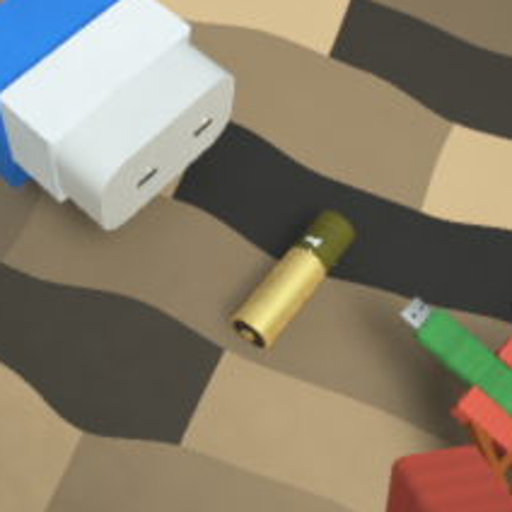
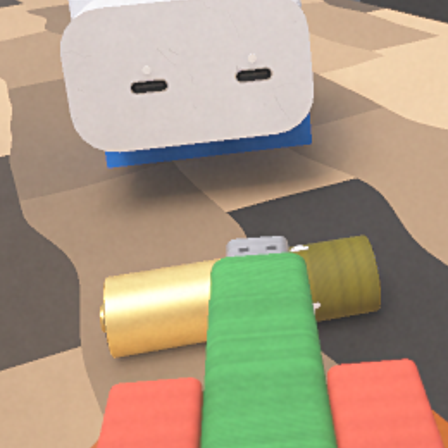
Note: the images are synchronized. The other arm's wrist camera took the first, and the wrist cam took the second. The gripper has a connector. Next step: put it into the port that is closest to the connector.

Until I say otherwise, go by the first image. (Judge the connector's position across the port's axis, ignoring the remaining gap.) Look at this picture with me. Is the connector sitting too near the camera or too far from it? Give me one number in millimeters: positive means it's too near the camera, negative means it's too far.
+0.7 mm
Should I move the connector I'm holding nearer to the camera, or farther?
I should move it farther.
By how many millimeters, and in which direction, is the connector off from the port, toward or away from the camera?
0.7 mm toward the camera
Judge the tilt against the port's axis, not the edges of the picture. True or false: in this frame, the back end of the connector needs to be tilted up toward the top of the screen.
True
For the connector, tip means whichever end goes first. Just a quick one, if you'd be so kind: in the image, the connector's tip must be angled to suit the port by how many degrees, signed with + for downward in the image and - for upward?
+1.6°
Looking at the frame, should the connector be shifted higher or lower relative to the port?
Higher
